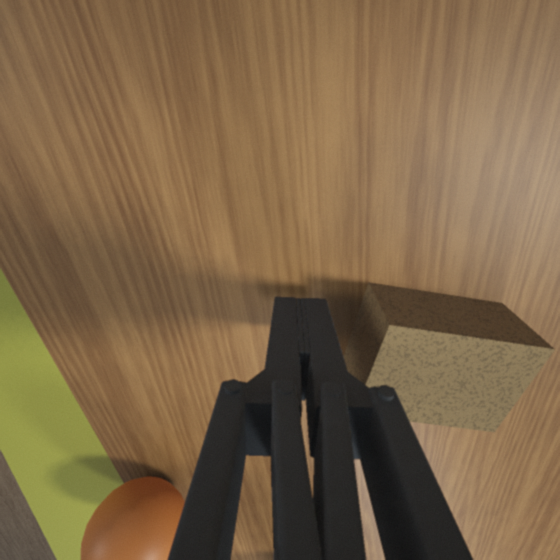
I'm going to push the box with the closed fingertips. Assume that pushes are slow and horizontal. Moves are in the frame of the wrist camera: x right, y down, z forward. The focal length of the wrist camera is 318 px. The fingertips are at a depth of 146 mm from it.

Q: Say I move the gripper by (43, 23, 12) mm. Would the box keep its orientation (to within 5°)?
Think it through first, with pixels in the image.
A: The push goes from (298, 319) to (384, 363).
In the image, it goes mostly right.
The center of mass is at (430, 356). Projected to the push's height, it's at (425, 347).
The push's line passes below the center of mass.
Pushing right, below the center of mass, turns it counterclockwise.
Answer: No.
